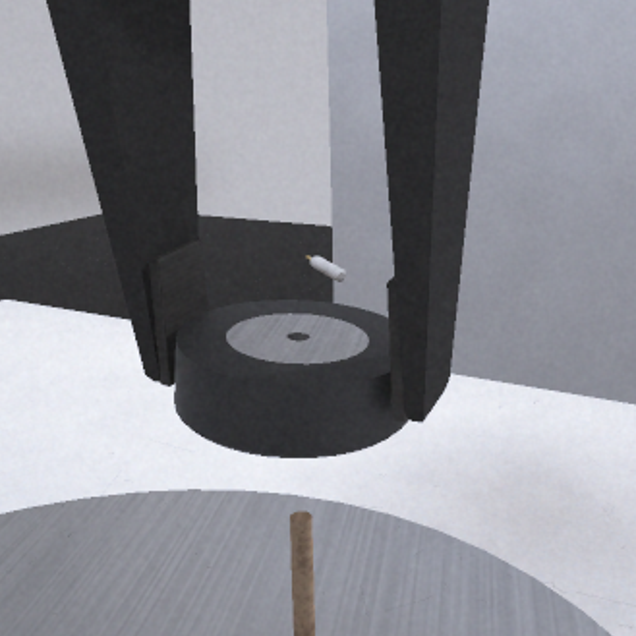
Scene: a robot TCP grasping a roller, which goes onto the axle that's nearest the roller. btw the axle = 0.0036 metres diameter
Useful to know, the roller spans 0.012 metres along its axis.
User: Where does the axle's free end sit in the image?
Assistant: (300,517)
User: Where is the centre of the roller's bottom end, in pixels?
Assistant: (294,402)
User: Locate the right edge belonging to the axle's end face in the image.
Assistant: (312,516)
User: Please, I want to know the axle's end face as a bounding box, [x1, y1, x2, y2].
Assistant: [289, 511, 312, 523]
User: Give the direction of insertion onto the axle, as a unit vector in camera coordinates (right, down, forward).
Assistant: [0.02, 0.99, 0.14]
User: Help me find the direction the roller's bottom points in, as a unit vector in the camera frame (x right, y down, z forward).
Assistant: [-0.06, 0.98, 0.17]
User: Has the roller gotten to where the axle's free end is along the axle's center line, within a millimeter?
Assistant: no
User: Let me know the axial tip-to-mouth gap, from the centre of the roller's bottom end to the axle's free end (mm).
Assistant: 16.1 mm
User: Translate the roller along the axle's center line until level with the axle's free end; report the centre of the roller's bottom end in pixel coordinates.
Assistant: (297,491)
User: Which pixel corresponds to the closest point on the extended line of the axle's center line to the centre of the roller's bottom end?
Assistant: (297,423)
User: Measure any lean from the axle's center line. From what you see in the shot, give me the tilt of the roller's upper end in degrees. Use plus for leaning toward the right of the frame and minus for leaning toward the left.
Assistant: 4°
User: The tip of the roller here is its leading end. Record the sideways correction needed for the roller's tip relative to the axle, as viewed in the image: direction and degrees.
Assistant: Right, 4°
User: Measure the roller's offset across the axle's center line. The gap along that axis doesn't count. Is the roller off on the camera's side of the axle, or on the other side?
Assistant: the other side
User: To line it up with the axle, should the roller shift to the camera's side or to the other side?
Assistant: the camera's side
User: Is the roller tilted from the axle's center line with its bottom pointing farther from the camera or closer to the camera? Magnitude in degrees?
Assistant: farther, 2 degrees
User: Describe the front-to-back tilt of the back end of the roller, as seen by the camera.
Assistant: Leaning toward the camera
